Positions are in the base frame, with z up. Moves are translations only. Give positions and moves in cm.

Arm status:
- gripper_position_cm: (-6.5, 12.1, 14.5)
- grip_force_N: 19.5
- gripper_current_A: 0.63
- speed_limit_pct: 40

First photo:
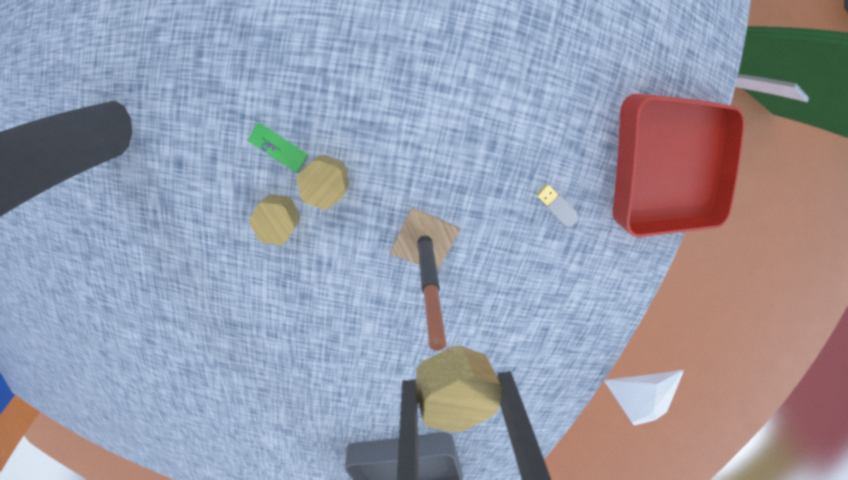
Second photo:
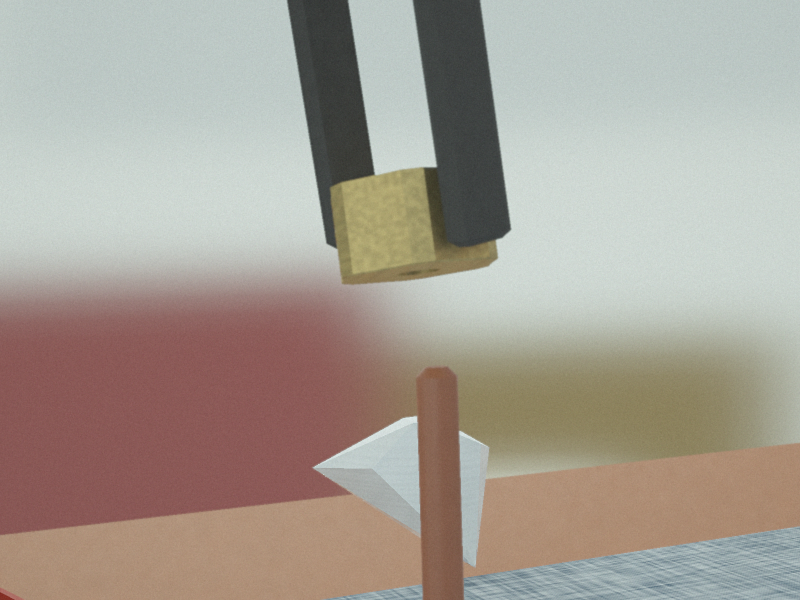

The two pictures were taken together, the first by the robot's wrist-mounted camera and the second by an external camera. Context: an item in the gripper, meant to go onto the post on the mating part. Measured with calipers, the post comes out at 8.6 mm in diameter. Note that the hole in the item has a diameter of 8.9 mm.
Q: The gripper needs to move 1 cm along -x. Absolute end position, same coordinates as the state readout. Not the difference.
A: (-7.5, 12.1, 14.5)
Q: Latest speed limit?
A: 40%
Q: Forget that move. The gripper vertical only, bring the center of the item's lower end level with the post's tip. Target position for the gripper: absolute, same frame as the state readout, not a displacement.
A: (-6.5, 12.1, 12.6)
